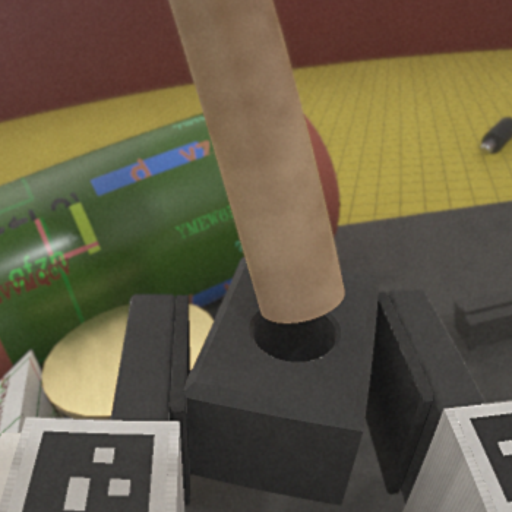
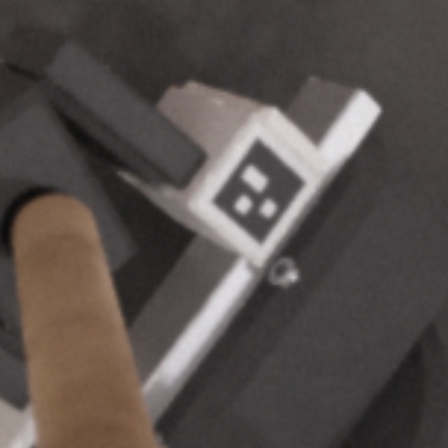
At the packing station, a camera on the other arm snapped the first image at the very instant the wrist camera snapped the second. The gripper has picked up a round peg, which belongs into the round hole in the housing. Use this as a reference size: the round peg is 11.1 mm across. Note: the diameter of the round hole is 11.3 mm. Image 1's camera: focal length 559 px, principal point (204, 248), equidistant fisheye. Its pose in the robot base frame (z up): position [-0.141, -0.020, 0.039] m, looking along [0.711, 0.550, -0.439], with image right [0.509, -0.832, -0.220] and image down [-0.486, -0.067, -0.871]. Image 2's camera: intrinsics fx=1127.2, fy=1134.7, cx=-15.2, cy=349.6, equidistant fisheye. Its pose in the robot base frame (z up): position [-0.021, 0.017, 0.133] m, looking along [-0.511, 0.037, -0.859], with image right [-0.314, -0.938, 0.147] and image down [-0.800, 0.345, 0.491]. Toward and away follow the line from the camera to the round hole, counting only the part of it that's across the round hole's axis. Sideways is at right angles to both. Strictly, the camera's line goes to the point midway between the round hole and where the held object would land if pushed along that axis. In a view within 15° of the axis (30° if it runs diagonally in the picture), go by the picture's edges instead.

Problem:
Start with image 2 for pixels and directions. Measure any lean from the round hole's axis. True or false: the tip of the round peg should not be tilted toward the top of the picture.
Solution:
True
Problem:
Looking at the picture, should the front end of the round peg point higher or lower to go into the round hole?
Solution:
lower
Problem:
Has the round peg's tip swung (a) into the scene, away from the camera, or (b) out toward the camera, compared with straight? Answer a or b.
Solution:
a
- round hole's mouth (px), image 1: (295, 329)
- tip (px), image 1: (302, 300)
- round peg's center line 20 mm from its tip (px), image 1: (263, 149)
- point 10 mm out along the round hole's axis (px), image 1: (300, 267)
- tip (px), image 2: (54, 234)
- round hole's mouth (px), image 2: (39, 228)
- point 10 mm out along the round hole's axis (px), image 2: (70, 252)
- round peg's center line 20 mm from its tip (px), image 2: (67, 301)
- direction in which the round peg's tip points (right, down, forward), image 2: [-0.02, -0.48, 0.88]
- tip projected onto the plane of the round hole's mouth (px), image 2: (40, 223)
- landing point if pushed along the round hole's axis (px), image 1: (299, 327)
